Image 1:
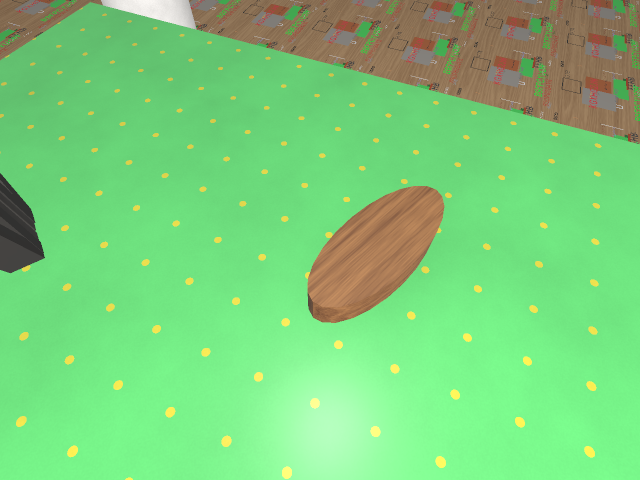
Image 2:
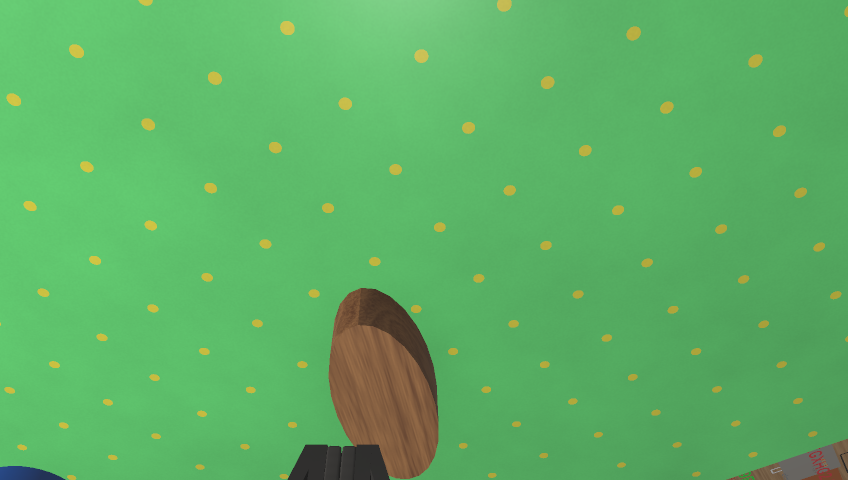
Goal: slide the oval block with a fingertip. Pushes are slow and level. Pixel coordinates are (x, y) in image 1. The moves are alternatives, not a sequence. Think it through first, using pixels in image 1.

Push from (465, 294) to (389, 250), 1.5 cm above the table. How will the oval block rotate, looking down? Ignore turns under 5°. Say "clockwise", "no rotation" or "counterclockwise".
Center of mass: (377, 250)
The line of the push goes through the center of mass.
That leaves almost no lever to turn it.
Answer: no rotation

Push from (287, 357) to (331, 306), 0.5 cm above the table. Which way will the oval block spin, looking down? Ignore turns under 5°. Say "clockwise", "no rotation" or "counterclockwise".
Center of mass: (377, 250)
The line of the push goes through the center of mass.
That leaves almost no lever to turn it.
Answer: no rotation
